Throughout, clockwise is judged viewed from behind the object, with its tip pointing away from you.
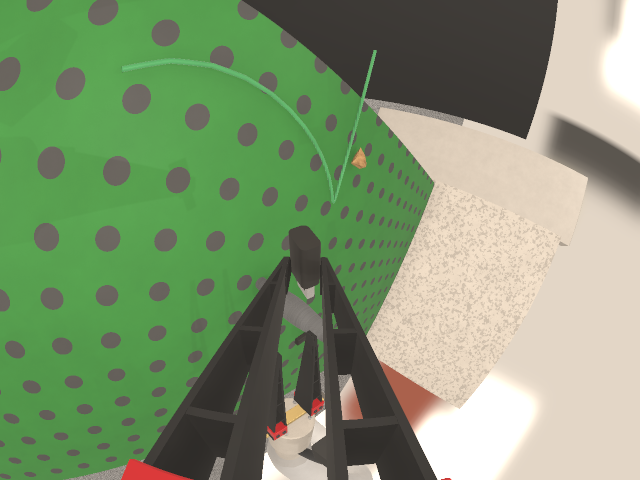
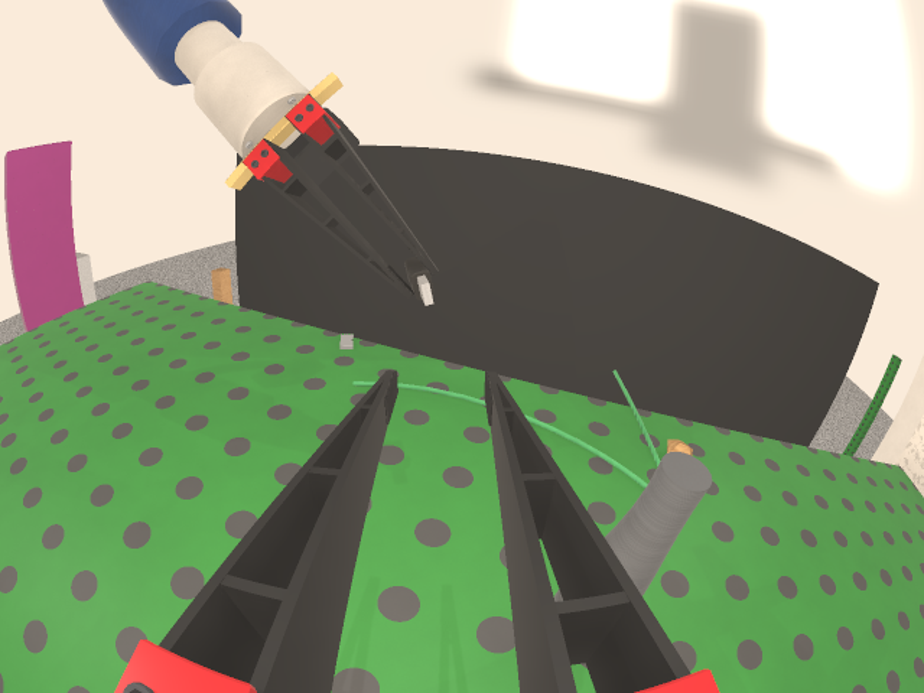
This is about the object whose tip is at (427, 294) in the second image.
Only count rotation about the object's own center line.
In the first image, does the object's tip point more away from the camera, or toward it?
Away
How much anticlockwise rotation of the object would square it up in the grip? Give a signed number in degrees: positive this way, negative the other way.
-29
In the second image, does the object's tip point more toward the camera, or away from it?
Toward
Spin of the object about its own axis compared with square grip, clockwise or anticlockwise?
Anticlockwise
